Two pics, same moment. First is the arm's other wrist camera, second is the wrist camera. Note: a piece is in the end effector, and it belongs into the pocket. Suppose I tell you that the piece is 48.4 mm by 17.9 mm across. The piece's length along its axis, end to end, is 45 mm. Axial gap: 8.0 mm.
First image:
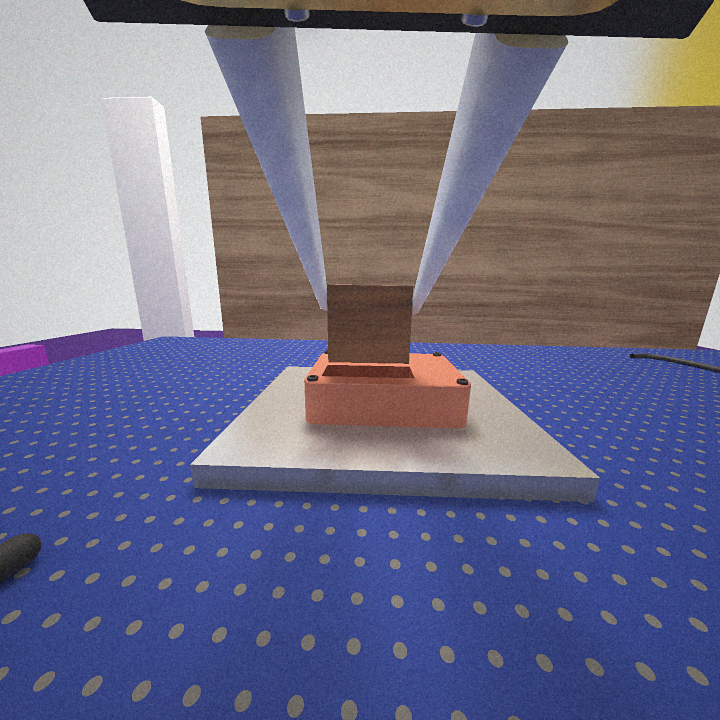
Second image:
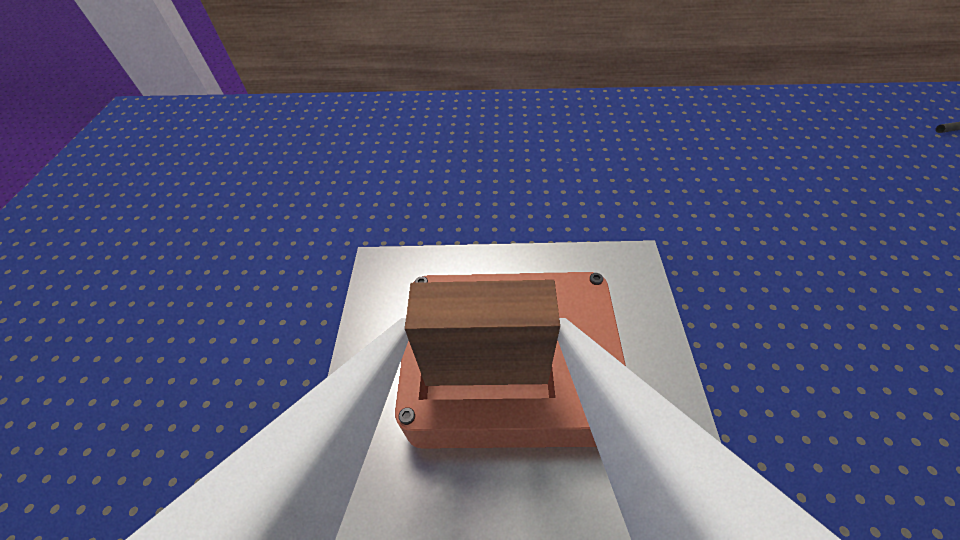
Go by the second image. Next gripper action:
It's lined up and straight, so slide it straight in.
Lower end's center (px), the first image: [368, 359]
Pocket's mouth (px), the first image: [368, 371]
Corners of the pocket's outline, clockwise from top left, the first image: [327, 364], [409, 366], [415, 378], [321, 376]
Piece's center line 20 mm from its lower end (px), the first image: [369, 327]
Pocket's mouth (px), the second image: [486, 369]
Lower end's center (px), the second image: [486, 364]
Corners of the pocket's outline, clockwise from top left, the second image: [423, 344], [549, 342], [555, 398], [418, 399]
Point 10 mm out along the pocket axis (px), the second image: [485, 359]
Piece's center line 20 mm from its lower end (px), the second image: [484, 340]
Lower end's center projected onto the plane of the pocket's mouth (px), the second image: [486, 372]
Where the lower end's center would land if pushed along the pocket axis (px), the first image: [368, 371]
